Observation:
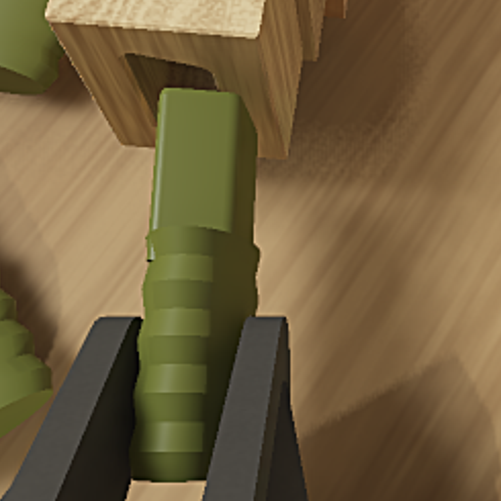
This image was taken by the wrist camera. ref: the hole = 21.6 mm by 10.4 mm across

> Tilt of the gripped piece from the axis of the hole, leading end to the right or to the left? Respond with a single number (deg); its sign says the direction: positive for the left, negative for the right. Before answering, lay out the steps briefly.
Leading end at (213, 113)
30 mm back along its center line: (198, 362)
If it were straight, that would be at (167, 356)
The difference has a component of 33.1 px to the right
At about 8.99 px/mm, that's 33.1 / 8.99 = 3.7 mm
Its back end leans asin(3.7 / 30) = 7° that way, so its leading end points to the left
Answer: +7
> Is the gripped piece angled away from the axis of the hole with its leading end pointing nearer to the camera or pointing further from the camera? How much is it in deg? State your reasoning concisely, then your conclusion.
If it were straight, the gripped piece would be seen about 66° from end-on
It's seen about 72° from end-on
Its back end leans 72 - 66 = 6° further from the camera, so its leading end points nearer to the camera
Answer: nearer, 6 degrees
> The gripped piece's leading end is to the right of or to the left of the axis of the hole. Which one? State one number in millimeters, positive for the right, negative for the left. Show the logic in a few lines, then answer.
Leading end at (213, 113), hole at (180, 98)
Gap along the axis ≈ 3.6 mm
Pushed straight in, it lands at (218, 88)
Its miss has a component of 35.8 px to the right
Scale that way ≈ 7.98 px/mm
Offset = 35.8 / 7.98 = 4.5 mm
Answer: +4.5
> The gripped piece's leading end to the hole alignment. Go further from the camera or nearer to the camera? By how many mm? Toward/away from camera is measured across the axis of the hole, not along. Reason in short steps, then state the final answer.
Leading end at (213, 113), hole at (180, 98)
Gap along the axis ≈ 3.6 mm
Pushed straight in, it lands at (218, 88)
Its miss has a component of 17.5 px nearer to the camera
Scale that way ≈ 3.33 px/mm
Offset = 17.5 / 3.33 = 5.3 mm
Answer: further, 5.3 mm
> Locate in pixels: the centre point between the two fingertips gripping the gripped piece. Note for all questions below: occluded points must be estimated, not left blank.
(202, 345)
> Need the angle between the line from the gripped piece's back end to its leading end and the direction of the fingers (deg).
47 degrees
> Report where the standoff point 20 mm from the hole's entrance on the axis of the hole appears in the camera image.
(149, 246)
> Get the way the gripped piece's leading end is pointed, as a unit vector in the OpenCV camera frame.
[0.00, -0.95, 0.32]
